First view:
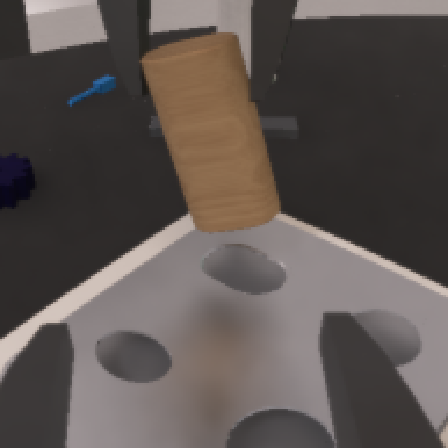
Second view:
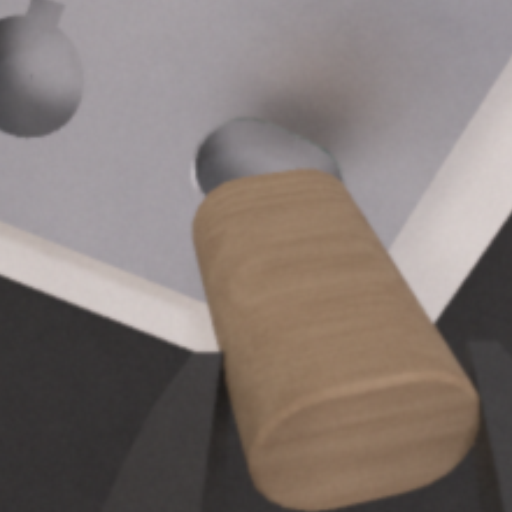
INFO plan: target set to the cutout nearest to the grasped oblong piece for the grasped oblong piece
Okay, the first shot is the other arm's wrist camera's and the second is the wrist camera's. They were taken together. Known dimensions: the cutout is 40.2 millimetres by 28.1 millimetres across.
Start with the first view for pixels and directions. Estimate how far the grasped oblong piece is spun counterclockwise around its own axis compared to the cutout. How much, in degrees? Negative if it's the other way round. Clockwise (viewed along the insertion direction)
29
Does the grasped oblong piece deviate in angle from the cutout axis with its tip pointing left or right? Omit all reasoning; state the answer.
right
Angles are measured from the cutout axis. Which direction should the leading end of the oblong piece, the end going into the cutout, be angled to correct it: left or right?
left
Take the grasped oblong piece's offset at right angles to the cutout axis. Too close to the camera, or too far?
Too close.
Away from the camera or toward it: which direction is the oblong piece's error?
Toward the camera.
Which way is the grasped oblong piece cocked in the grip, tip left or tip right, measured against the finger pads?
right
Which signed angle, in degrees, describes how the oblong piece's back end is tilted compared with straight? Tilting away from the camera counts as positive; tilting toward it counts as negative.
+4°
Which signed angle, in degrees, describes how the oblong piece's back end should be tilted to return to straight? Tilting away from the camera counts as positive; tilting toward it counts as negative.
-4°
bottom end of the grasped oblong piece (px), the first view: (237, 216)
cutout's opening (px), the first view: (244, 267)
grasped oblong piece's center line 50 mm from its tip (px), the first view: (205, 107)
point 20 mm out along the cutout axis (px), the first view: (245, 231)
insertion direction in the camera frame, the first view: [0.00, 0.70, 0.71]
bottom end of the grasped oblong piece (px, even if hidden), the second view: (273, 222)
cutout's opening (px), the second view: (268, 180)
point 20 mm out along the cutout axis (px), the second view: (261, 214)
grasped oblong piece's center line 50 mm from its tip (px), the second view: (328, 350)
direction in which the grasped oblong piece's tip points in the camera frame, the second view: [-0.29, -0.63, 0.72]
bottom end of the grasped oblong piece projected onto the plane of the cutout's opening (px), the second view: (281, 173)
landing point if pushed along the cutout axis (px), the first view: (235, 269)
